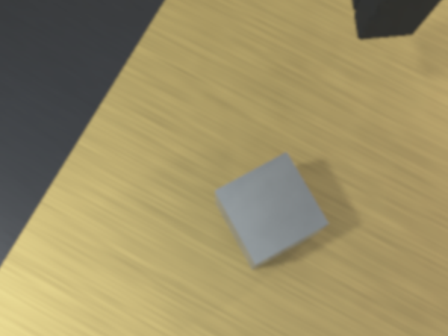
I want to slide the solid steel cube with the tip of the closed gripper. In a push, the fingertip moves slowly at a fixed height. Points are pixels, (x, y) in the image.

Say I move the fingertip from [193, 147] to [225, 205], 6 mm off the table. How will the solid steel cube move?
It slides, and turns counterclockwise by about 35° (seen from above).
